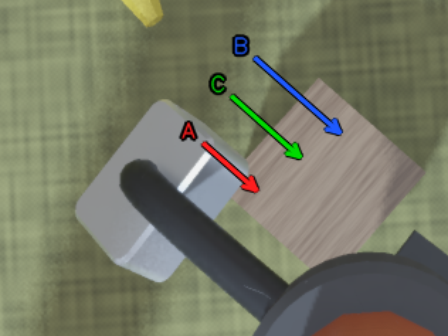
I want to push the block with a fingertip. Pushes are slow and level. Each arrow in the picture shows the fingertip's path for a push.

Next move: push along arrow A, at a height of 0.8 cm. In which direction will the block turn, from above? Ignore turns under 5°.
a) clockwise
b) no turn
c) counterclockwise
c
